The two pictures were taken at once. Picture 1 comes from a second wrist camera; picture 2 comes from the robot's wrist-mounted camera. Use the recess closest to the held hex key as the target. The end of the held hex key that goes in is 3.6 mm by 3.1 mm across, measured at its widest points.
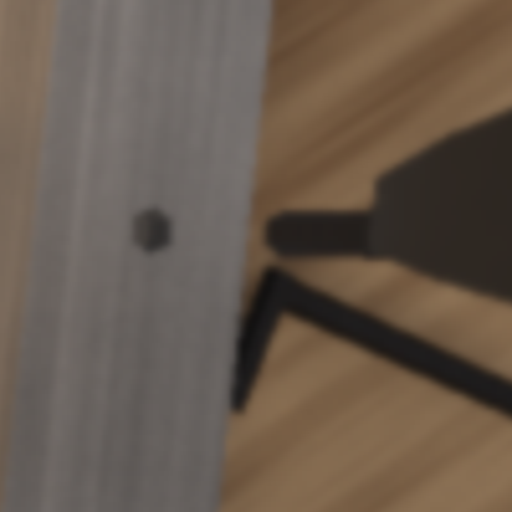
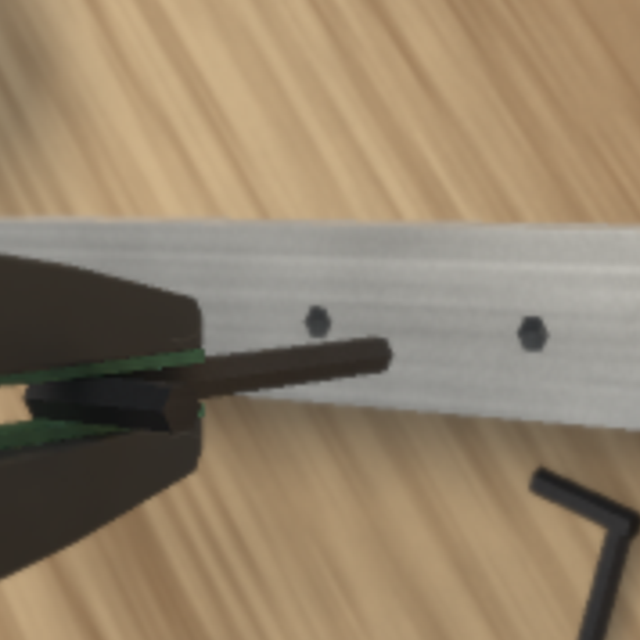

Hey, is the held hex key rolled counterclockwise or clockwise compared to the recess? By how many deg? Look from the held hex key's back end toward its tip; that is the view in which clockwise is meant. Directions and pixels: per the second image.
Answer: Unclear from this view: probably between 21° clockwise and 8° counterclockwise. A closer look or another angle would help.

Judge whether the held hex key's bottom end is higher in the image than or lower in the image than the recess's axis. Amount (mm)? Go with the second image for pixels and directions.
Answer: 0 mm

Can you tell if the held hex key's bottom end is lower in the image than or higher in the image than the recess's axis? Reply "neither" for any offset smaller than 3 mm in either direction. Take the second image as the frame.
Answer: neither
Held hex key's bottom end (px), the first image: (281, 233)
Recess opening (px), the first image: (152, 230)
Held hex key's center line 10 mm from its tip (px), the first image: (347, 234)
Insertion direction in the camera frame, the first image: [-0.25, 0.00, 0.97]
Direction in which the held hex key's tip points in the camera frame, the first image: [-0.25, 0.00, 0.97]
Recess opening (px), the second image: (532, 334)
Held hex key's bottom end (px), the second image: (380, 354)
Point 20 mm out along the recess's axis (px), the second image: (406, 351)
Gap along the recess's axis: 23 mm
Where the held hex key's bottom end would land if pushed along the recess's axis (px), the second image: (531, 334)
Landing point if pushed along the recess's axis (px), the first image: (151, 232)
